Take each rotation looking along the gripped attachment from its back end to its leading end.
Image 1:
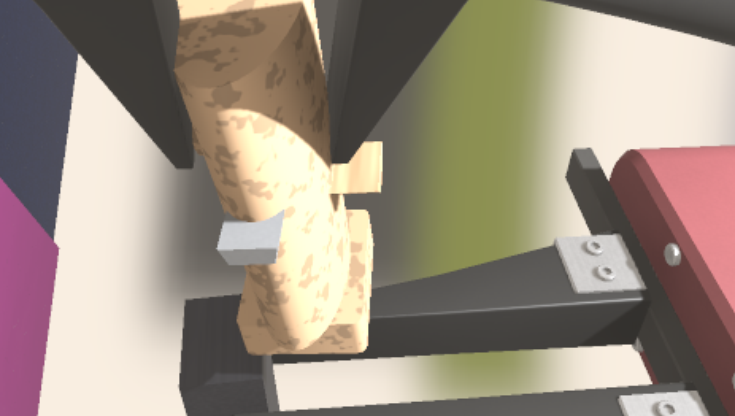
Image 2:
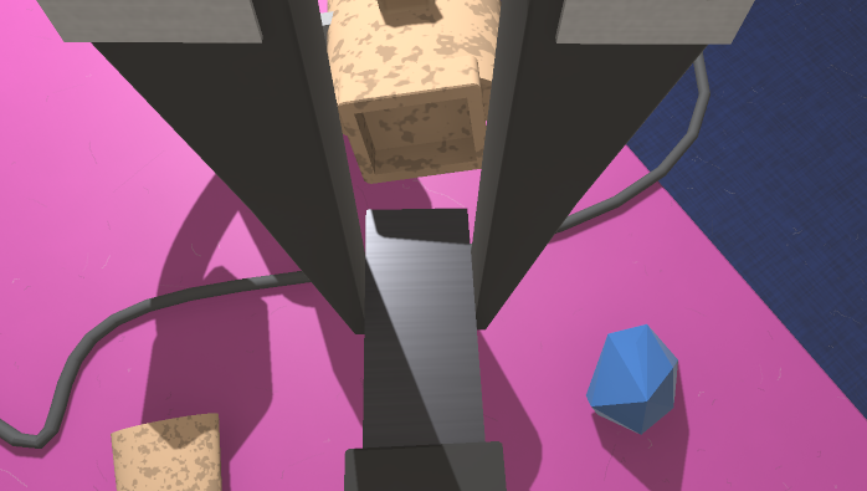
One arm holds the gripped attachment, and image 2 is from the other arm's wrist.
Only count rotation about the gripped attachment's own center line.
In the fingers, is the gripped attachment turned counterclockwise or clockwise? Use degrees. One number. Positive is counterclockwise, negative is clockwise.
-10
